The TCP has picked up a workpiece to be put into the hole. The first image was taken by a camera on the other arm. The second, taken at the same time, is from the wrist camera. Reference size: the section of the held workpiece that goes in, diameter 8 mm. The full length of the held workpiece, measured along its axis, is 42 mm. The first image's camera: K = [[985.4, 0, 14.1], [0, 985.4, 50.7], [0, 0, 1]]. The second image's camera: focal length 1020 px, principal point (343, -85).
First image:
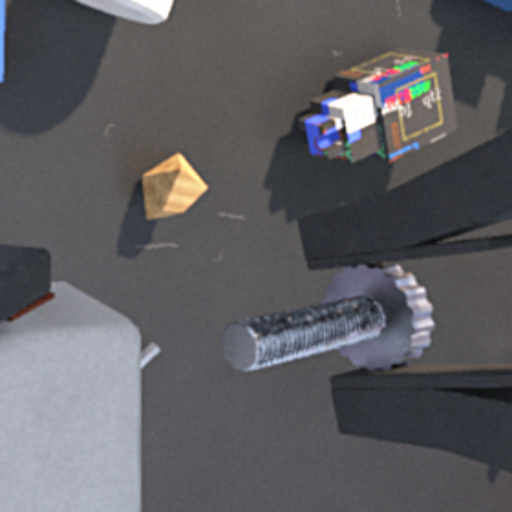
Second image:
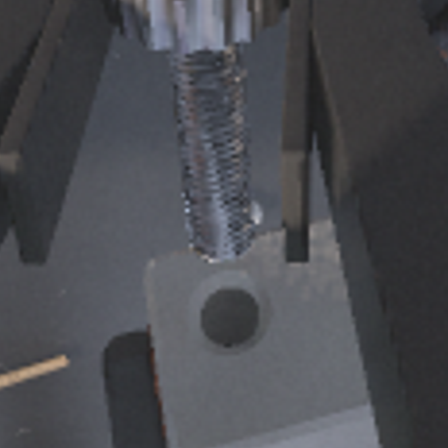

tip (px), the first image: (239, 346)
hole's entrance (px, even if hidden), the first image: (92, 364)
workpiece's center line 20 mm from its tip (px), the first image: (313, 329)
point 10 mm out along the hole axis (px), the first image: (150, 357)
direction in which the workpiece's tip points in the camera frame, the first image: [-0.79, -0.03, -0.61]
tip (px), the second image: (222, 237)
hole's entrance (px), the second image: (229, 312)
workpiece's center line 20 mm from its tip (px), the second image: (210, 112)
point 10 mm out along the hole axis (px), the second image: (227, 285)
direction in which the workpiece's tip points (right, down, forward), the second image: [0.00, 0.85, 0.53]
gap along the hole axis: 26.0 mm
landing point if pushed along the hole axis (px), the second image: (229, 312)
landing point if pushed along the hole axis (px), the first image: (92, 364)
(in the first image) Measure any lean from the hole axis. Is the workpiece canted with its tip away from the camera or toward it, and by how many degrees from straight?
Tip toward the camera, 17.8°
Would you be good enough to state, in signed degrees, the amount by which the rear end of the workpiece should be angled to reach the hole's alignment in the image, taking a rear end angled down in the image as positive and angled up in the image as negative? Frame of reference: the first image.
+4.0°
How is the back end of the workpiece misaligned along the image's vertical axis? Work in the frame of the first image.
Tilted up
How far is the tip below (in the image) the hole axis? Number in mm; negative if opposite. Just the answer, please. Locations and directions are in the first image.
0.0
